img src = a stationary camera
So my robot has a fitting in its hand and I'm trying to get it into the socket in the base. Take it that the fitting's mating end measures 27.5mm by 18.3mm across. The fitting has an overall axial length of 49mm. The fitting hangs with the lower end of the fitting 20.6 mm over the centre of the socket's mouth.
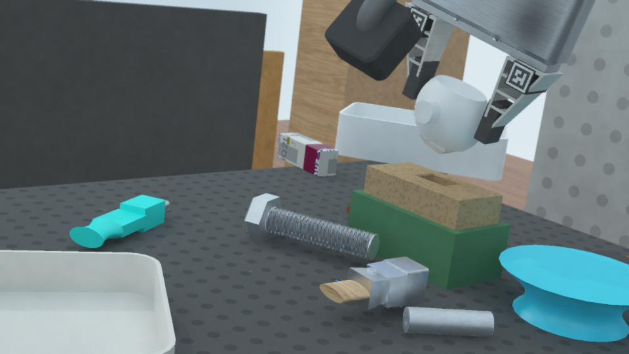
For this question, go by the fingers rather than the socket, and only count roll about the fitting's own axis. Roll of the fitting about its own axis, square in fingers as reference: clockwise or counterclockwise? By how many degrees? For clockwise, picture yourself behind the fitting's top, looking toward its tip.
clockwise, 7°
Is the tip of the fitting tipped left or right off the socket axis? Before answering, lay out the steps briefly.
Tip at (436, 149)
30 mm back along its center line: (451, 112)
If it were straight, that would be at (442, 108)
The difference has a component of 8.8 px right
At about 1.41 px/mm, that's 8.8 / 1.41 = 6.2 mm
Its top leans asin(6.2 / 30) = 12° that way, so its tip points left
Answer: left
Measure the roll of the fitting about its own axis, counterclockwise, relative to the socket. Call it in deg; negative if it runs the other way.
+1
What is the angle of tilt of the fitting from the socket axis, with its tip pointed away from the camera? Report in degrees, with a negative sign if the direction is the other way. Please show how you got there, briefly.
If it were straight, the fitting would be seen about 79° from end-on
It's seen about 69° from end-on
Its top leans 79 - 69 = 10° towards the camera, so its tip points away from the camera
Answer: +10
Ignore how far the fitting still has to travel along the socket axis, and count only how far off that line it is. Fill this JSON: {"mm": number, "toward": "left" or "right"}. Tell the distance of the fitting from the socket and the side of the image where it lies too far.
{"mm": 5.1, "toward": "left"}
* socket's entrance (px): (438, 179)
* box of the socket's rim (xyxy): [415, 173, 462, 185]
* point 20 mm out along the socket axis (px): (443, 152)
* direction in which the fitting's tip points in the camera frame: [-0.28, 0.85, 0.43]
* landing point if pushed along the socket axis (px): (432, 176)
